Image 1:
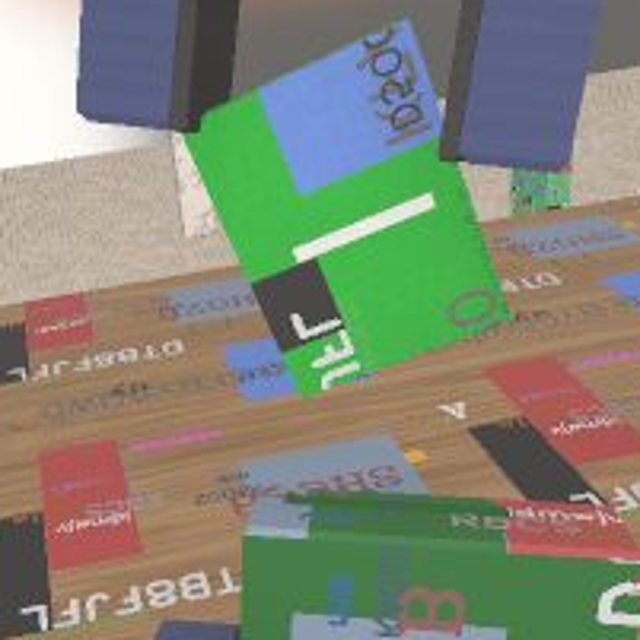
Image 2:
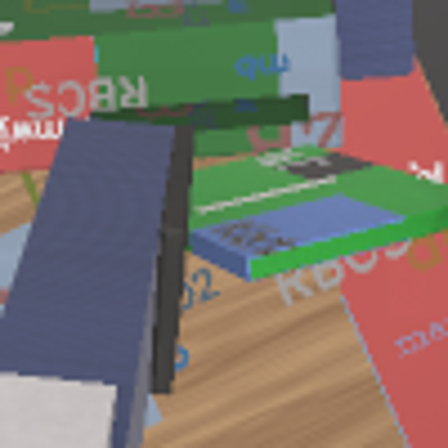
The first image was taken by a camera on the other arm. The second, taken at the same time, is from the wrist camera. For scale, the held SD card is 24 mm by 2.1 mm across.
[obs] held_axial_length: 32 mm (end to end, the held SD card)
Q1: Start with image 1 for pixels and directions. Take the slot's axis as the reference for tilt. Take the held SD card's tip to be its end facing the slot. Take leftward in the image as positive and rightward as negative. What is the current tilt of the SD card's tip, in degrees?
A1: -24°
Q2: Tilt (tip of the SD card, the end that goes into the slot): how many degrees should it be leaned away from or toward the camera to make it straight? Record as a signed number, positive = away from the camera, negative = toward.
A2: -13°
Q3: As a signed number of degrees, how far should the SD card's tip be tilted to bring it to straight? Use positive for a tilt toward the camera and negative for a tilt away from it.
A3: +13°
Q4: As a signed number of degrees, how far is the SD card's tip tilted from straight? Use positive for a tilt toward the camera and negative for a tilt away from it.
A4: -13°
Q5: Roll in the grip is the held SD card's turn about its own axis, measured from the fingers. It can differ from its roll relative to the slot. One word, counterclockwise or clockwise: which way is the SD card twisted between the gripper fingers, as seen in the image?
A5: counterclockwise
